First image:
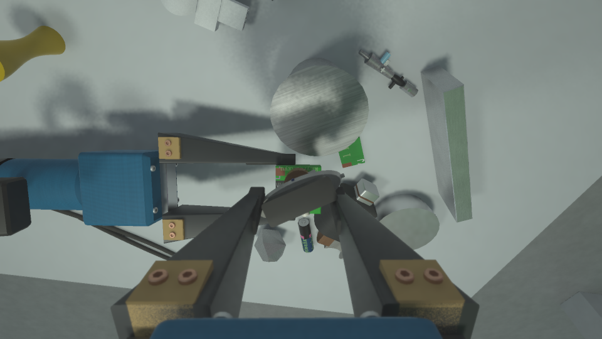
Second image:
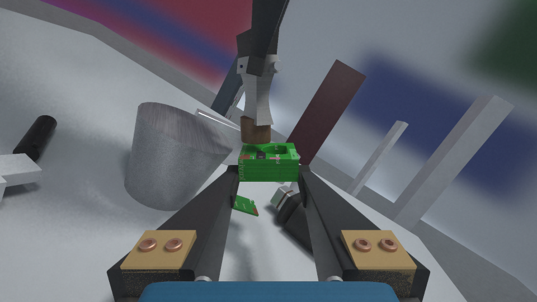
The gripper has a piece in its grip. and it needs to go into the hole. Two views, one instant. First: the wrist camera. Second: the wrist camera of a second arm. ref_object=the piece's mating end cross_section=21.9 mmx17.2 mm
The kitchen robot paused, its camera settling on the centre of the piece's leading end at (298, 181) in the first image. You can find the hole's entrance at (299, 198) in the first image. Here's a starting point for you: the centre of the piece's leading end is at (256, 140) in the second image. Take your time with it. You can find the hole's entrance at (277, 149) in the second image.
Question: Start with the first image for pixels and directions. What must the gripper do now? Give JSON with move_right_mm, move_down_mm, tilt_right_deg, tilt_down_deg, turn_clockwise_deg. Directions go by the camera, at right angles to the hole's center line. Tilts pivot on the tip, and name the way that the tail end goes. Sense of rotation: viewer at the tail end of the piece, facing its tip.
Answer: {"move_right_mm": 0.0, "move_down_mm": 14.3, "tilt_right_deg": -1, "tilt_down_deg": 0, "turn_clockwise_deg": 24}
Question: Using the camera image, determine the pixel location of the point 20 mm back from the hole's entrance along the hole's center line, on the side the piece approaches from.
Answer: (298, 204)
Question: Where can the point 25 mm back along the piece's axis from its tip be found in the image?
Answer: (299, 187)
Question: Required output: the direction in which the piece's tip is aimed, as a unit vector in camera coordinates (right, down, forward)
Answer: [-0.01, -0.12, 0.99]
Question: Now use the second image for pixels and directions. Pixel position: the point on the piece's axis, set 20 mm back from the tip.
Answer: (256, 111)
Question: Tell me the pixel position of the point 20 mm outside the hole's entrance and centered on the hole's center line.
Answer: (278, 120)
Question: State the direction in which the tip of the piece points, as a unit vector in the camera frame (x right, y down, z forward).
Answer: [0.00, 0.96, 0.28]
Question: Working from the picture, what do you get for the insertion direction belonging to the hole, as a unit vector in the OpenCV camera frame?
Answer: [0.00, 0.96, 0.30]
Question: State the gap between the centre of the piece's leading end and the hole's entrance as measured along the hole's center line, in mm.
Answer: 6.2
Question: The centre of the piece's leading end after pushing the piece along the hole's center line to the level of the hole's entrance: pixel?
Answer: (257, 149)
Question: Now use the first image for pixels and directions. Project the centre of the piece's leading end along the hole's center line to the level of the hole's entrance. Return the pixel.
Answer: (298, 180)
